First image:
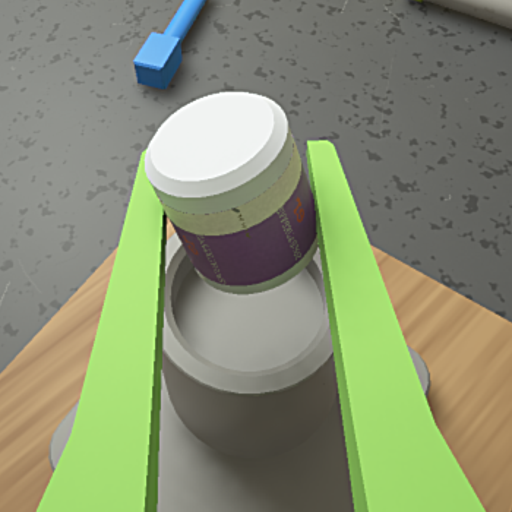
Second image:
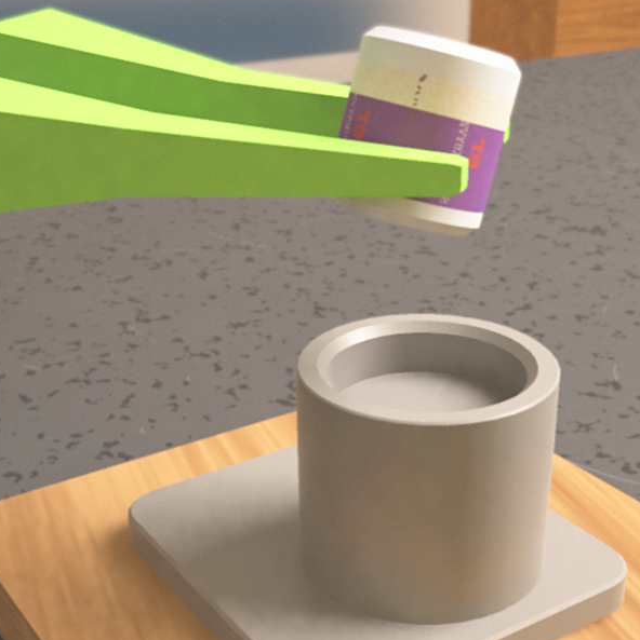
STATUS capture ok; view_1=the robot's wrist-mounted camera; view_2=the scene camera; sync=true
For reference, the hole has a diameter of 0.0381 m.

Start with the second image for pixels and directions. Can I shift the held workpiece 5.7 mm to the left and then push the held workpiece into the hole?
No. That move goes the wrong way. Tilt the held workpiece's upper end 13.5° to the left and 12.4° toward the viewer, pivoting on its bottom. Move the held workpiece 5.7 mm to the right. Then guide it straight in.
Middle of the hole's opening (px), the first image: (247, 288)
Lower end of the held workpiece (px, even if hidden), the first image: (258, 242)
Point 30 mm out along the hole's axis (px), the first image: (244, 218)
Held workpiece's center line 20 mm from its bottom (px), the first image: (228, 174)
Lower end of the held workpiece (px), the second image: (399, 217)
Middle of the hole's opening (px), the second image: (427, 362)
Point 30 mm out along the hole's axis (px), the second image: (431, 210)
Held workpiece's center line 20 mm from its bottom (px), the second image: (428, 106)
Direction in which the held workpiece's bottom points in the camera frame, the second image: [-0.24, 0.94, 0.23]
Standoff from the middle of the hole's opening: 28.9 mm
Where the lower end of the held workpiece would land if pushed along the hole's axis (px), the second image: (396, 364)
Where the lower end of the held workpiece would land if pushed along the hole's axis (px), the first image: (259, 308)

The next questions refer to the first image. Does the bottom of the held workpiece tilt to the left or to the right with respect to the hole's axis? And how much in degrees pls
Right, 15.5°

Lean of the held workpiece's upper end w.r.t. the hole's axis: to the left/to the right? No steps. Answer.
Left
